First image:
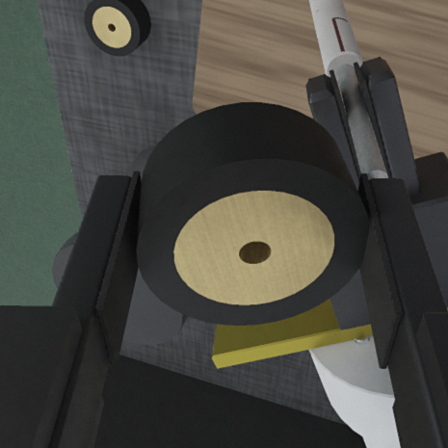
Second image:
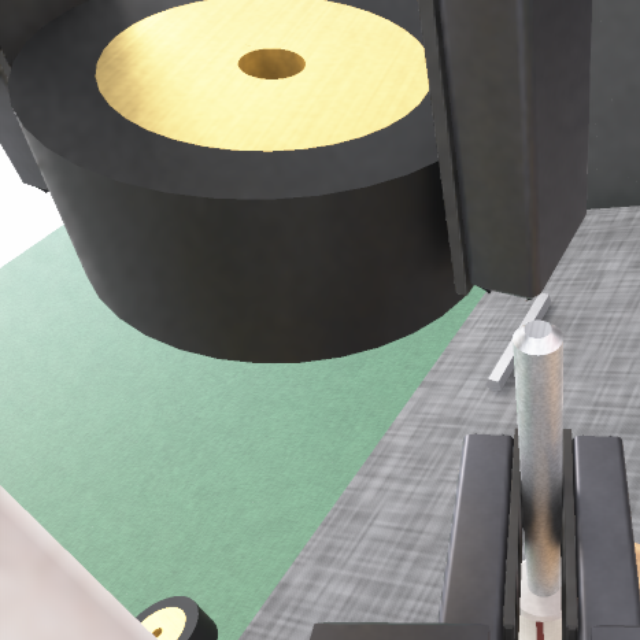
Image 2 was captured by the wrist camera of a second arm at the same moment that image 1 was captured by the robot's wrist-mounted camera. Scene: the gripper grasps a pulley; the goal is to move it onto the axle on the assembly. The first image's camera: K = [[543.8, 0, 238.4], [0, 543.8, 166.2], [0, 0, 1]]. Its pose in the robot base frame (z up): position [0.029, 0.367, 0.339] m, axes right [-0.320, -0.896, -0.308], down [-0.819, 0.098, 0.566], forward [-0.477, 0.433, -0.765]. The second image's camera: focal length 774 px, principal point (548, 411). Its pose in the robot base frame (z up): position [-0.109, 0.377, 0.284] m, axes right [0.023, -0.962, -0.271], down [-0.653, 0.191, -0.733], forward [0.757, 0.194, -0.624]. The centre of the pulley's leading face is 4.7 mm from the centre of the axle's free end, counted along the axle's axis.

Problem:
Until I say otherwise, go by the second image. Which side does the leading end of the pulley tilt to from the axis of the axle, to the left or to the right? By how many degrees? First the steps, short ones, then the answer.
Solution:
Leading end at (299, 228)
10 mm back along its center line: (286, 148)
If it were straight, that would be at (275, 146)
The difference has a component of 10.6 px to the right
At about 10.03 px/mm, that's 10.6 / 10.03 = 1.1 mm
Its rear end leans asin(1.1 / 10) = 6° that way, so its leading end points to the left
Answer: 6° left
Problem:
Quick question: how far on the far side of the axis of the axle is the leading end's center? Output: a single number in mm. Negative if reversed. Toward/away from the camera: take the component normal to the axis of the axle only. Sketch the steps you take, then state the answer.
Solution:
The second image: leading end at (299, 228), axle at (537, 329)
The first image: leading end at (244, 188), axle at (376, 183)
Let g be the gap along the axis, d the offset away from the second image's camera, and s the offset to the right in the second image
s ≈ -23.6 mm
In the second image it looks 11.9 mm out along the axis: 0.75 g + 0.65 d + 0.13 s = 11.9
In the first image it looks -6.0 mm out along the axis: 0.66 g - 0.74 d - 0.16 s = -6.0
Solving: g = 4.8 mm, d = 17.5 mm
Answer: +17.5
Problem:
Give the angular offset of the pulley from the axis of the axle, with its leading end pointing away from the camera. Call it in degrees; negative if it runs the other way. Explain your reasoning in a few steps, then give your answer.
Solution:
Leading end at (299, 228)
10 mm back along its center line: (286, 148)
If it were straight, that would be at (275, 146)
The difference has a component of 2.9 px nearer to the camera
At about 4.78 px/mm, that's 2.9 / 4.78 = 0.6 mm
Its rear end leans asin(0.6 / 10) = 3° that way, so its leading end points further from the camera
Answer: +3
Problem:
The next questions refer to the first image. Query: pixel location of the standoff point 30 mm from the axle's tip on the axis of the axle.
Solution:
(406, 290)
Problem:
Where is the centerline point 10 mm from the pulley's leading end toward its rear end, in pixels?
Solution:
(249, 220)
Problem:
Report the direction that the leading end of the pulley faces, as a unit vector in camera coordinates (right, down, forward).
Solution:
[-0.10, -0.60, 0.79]
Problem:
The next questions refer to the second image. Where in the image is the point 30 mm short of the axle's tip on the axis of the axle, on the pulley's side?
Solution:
(530, 37)
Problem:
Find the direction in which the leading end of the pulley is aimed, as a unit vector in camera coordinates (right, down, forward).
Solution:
[-0.11, 0.65, 0.76]
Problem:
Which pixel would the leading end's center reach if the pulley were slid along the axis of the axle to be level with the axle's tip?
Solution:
(309, 263)
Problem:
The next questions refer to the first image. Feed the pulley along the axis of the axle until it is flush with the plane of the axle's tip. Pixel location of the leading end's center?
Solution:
(244, 174)
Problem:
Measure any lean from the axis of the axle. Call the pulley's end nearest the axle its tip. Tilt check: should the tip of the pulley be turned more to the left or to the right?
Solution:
right
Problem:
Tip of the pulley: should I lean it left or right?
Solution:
Right.
